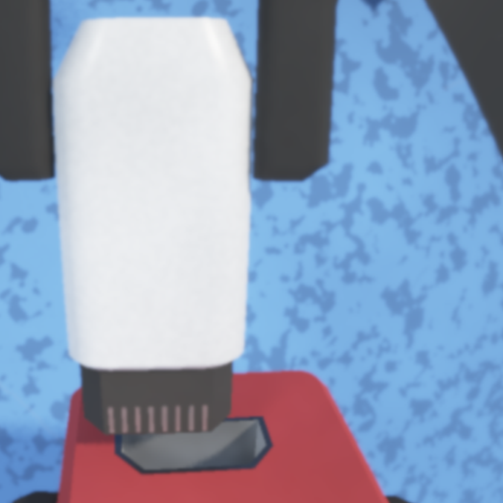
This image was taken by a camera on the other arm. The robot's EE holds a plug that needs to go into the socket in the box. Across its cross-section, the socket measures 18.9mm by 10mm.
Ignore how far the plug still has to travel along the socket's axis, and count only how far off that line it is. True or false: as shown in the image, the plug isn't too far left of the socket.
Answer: False

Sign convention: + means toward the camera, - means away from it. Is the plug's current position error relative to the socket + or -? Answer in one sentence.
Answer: The error is +.

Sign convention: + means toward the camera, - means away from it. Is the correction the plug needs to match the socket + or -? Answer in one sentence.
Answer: The correction is -.
